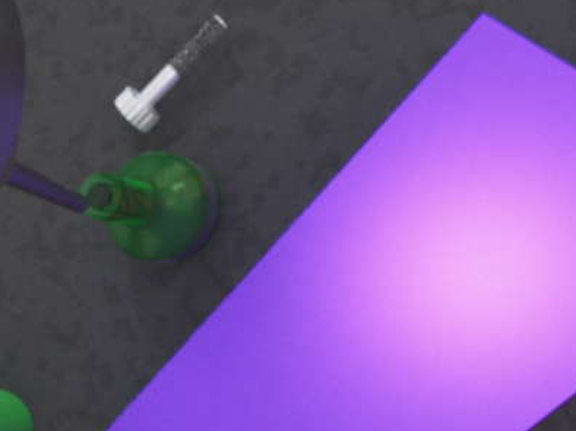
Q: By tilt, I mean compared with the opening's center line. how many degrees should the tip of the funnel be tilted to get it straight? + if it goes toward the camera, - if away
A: -4.2°
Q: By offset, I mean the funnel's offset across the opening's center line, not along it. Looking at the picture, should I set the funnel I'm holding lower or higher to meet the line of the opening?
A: higher
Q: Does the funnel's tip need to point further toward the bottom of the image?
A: No
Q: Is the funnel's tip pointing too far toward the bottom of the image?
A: Yes
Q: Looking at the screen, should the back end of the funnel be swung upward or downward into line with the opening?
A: downward
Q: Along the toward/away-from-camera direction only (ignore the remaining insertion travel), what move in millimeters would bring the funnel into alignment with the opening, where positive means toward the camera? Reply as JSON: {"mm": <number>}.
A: {"mm": 2}
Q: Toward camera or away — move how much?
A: 2 mm toward the camera.
